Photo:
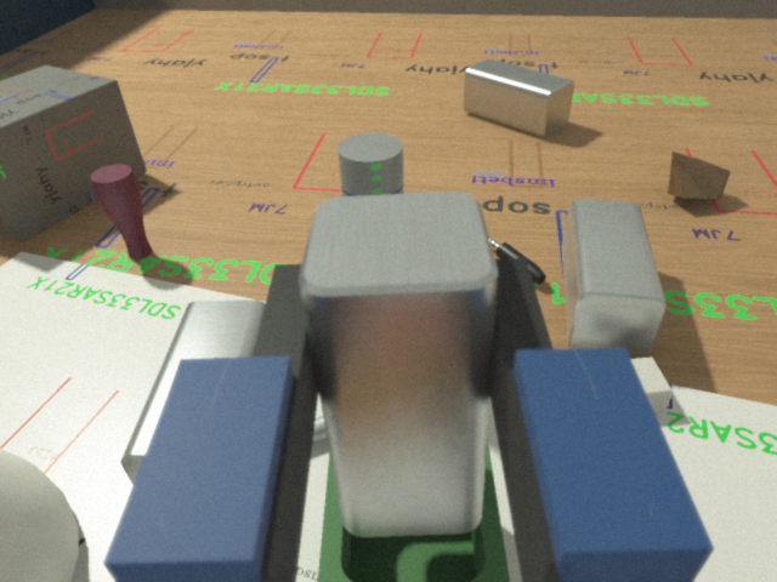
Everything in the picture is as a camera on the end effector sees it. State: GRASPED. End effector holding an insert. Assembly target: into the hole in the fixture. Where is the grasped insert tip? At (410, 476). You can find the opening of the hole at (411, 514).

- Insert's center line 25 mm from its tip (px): (407, 418)
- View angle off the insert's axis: 36 degrees
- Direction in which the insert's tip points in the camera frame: [0.05, 0.80, 0.59]
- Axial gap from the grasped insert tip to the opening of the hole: 11.6 mm
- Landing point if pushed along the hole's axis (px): (411, 498)
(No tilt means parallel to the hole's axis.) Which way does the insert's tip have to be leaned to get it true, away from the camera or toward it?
Away
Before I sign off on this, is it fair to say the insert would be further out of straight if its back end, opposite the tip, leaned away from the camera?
Yes
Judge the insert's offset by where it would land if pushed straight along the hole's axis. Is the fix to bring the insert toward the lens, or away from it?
Toward the lens, 5.2 mm.
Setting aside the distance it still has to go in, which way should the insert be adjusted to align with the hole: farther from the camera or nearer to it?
Nearer
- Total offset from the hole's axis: 5.2 mm
